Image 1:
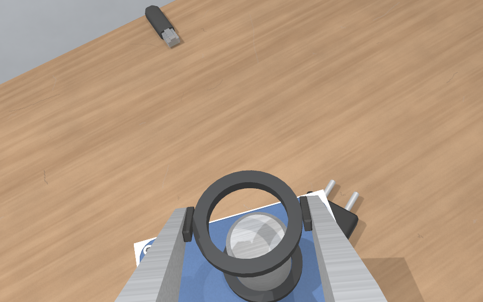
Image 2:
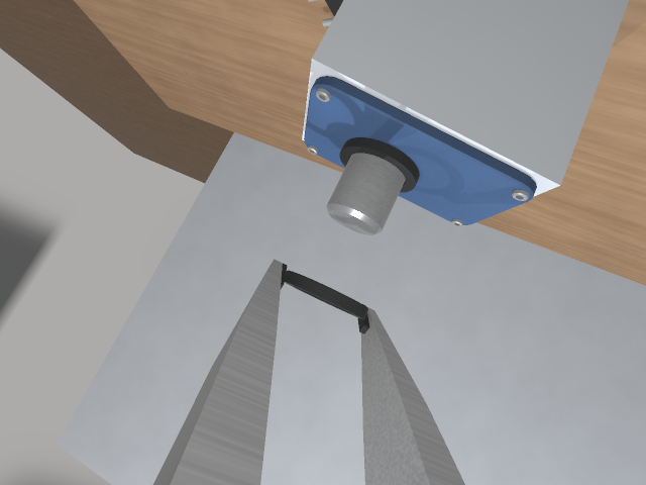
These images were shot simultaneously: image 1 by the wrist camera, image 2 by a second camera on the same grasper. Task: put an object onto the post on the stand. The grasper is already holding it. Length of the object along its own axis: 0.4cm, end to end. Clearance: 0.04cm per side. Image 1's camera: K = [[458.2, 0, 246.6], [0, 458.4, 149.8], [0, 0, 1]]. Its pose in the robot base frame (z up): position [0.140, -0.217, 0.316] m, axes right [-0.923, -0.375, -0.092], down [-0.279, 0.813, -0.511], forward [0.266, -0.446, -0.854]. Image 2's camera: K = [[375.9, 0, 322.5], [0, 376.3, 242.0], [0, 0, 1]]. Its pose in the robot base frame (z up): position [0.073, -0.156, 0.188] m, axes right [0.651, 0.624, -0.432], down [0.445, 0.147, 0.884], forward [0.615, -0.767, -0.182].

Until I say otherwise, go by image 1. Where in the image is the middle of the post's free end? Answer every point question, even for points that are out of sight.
(257, 240)
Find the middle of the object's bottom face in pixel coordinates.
(248, 224)
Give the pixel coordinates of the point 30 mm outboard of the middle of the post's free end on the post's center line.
(251, 209)
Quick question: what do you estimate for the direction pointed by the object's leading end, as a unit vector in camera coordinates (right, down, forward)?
[0.10, 0.52, 0.85]
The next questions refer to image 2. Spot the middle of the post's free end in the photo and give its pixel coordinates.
(351, 223)
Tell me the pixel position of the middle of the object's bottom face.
(327, 289)
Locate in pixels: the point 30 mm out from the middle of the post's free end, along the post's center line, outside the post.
(320, 288)
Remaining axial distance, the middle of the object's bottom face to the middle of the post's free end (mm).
29.5 mm
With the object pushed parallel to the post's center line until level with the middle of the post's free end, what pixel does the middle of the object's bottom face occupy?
(358, 223)
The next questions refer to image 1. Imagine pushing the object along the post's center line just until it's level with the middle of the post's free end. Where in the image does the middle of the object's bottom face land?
(255, 253)
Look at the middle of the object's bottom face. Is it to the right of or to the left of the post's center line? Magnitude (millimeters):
left, 2.0 mm
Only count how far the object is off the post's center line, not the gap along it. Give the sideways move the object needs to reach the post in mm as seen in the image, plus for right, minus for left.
+2.0 mm
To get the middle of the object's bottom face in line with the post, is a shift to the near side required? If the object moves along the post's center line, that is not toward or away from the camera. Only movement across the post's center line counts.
no
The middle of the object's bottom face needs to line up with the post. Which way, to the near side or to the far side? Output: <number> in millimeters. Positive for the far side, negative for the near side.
4.8
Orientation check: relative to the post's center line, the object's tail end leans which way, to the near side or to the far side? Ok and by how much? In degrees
far side, 1 deg
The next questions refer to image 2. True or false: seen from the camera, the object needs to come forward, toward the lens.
False
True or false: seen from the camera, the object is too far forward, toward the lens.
True
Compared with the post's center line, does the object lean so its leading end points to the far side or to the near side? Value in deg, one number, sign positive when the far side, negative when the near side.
-1
